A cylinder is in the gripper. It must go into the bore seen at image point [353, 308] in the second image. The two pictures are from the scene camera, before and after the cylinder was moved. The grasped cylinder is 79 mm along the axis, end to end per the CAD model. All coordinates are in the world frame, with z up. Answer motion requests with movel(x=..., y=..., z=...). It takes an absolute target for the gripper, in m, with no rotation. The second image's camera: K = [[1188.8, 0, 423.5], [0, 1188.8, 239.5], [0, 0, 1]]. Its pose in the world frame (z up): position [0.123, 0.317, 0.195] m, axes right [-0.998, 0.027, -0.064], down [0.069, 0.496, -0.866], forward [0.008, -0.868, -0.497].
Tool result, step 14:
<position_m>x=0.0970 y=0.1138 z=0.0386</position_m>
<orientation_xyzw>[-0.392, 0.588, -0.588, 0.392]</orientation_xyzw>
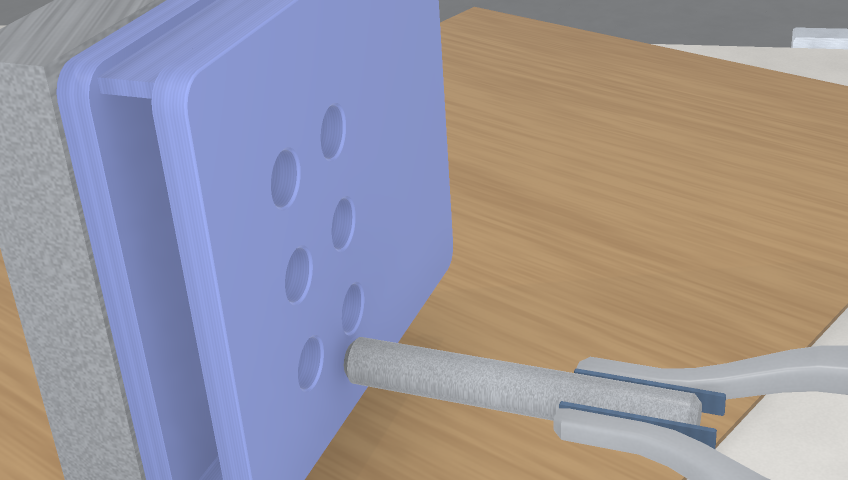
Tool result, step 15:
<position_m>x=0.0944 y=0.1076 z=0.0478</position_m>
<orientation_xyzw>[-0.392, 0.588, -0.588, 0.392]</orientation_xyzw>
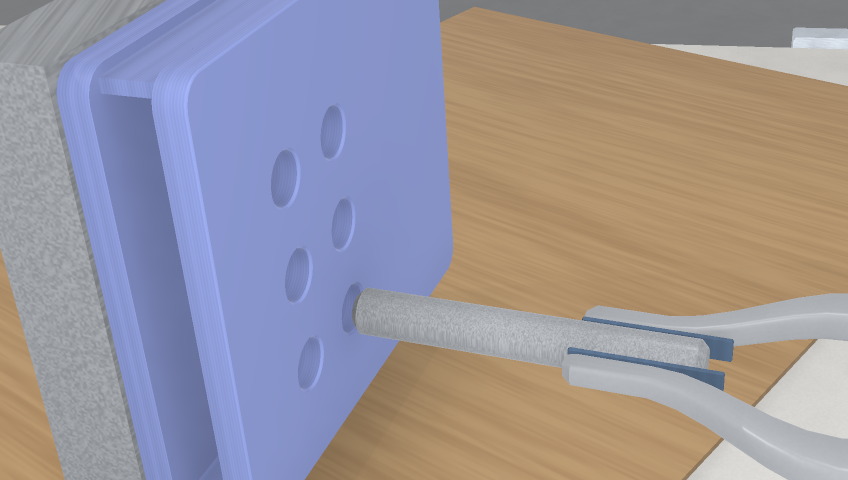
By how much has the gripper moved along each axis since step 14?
x=-0.0026 y=-0.0062 z=0.0092
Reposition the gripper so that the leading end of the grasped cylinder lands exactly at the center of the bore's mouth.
movel(x=0.0957, y=0.1072, z=0.0480)
